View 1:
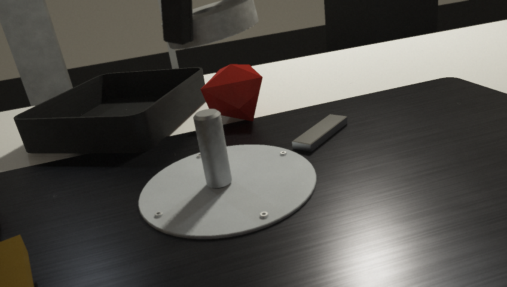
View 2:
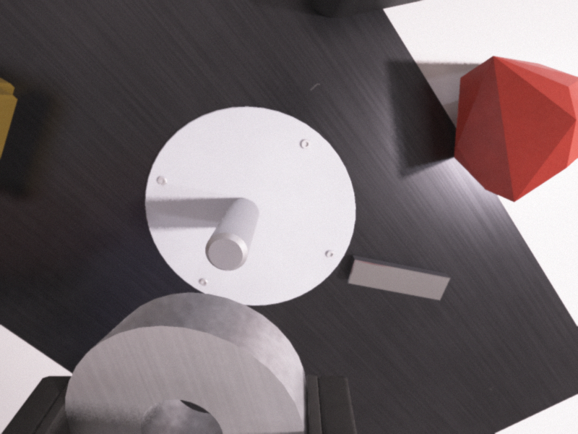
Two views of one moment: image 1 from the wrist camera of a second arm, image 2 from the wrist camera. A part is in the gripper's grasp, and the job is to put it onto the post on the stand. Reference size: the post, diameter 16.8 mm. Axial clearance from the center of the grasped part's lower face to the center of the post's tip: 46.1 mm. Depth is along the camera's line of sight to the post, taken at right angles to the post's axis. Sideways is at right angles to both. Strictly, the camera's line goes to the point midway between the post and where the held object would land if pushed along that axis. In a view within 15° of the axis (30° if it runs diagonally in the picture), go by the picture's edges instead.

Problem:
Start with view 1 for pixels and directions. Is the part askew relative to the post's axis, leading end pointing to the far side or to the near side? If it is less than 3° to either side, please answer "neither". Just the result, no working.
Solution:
neither

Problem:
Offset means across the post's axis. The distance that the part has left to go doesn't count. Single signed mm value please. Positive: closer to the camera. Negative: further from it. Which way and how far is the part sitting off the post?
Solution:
4

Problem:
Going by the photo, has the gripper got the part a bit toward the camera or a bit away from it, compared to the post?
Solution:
A bit toward the camera, 4 mm.

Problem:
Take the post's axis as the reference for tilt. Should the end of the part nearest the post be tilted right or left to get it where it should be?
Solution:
left

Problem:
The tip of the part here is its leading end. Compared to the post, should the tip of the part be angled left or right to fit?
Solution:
Left.

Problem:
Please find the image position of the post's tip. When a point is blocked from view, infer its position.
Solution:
(206, 112)

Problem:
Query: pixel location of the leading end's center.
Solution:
(214, 33)

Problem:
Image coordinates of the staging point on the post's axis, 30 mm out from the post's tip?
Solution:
(197, 63)

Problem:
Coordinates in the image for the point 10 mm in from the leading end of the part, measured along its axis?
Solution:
(208, 15)

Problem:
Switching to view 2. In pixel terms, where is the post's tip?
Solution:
(225, 254)

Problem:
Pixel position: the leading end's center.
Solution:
(204, 384)

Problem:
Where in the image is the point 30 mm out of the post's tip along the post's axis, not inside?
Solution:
(204, 302)

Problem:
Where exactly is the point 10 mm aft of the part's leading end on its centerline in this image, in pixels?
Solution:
(188, 421)

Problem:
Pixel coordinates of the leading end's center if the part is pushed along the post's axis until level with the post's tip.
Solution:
(236, 282)

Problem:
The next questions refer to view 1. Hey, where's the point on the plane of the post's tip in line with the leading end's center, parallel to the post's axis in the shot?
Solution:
(227, 111)

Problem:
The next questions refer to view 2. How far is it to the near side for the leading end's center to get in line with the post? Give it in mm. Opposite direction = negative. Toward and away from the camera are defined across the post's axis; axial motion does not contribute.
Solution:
10

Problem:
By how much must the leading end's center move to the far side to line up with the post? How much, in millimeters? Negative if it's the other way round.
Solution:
-10

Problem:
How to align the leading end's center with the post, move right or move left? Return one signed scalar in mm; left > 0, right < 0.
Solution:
8

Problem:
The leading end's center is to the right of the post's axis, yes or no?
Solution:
Yes
